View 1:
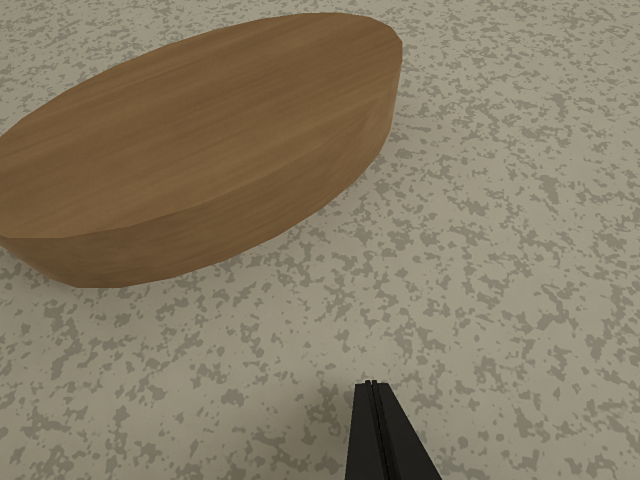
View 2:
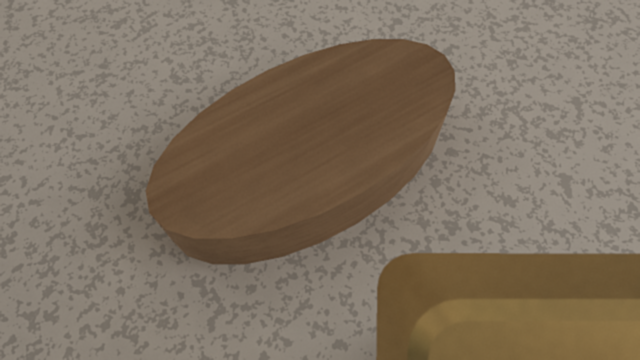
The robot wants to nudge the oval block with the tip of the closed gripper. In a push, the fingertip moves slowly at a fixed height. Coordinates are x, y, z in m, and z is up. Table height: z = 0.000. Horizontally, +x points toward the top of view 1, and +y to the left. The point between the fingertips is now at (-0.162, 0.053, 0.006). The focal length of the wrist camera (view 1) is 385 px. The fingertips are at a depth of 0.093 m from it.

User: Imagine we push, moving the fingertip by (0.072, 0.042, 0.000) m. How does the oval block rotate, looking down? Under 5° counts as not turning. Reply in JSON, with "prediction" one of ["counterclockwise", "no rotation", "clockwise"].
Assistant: {"prediction": "no rotation"}

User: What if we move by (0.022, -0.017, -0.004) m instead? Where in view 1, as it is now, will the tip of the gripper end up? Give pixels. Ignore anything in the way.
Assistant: (426, 314)

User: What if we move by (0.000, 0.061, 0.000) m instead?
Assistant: (121, 398)

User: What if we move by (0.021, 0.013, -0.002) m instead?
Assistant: (316, 318)
